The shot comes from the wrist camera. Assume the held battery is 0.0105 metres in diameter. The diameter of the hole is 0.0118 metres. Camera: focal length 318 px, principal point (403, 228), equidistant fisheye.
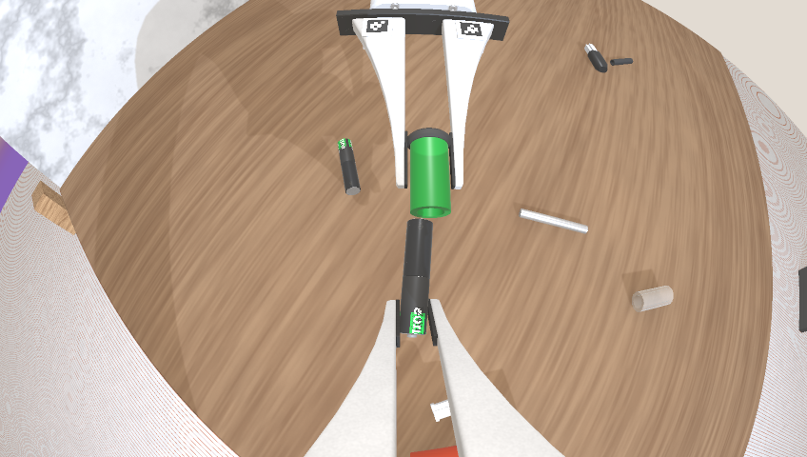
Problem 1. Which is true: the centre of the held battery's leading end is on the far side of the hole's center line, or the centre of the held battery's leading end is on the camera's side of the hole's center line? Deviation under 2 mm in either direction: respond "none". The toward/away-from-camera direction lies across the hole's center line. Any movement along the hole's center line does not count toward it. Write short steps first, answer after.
Tip at (420, 222), hole at (430, 212)
Gap along the axis ≈ 5.3 mm
Pushed straight in, it lands at (420, 209)
Its miss has a component of 3.1 px towards the camera
Scale that way ≈ 0.72 px/mm
Offset = 3.1 / 0.72 = 4.3 mm
Answer: Camera's side
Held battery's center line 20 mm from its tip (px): (416, 271)
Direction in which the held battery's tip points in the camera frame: [0.08, -0.95, 0.29]
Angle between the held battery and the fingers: 60°
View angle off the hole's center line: 73°
